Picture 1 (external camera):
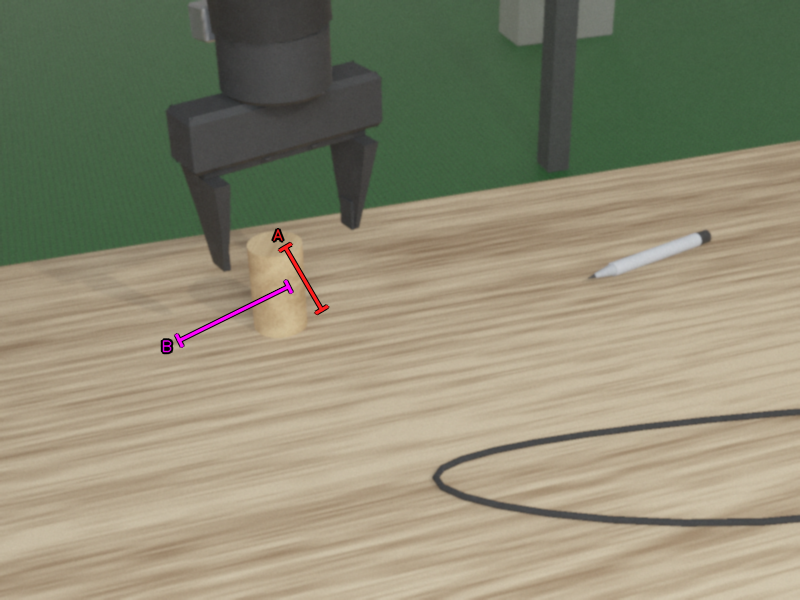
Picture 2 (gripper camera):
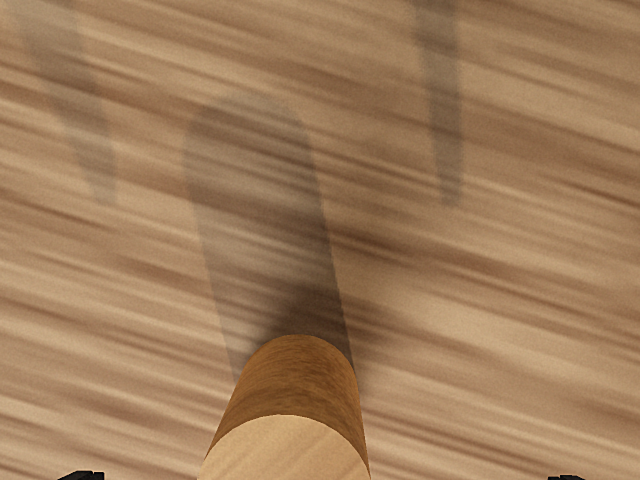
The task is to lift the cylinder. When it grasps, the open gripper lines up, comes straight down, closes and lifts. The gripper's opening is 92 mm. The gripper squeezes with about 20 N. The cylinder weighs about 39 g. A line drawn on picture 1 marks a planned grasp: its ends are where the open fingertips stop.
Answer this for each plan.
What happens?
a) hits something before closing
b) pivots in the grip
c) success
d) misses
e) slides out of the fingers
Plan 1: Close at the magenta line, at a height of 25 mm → a
